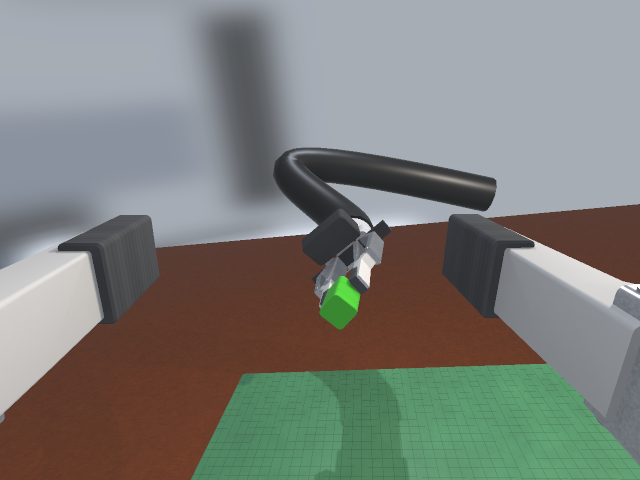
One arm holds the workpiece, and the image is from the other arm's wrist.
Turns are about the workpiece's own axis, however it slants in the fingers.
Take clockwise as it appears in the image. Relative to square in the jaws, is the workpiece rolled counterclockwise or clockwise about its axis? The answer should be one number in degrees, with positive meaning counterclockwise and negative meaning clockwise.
+10

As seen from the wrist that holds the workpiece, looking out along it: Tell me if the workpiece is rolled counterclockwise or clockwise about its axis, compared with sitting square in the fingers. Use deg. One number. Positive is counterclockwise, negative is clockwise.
-10
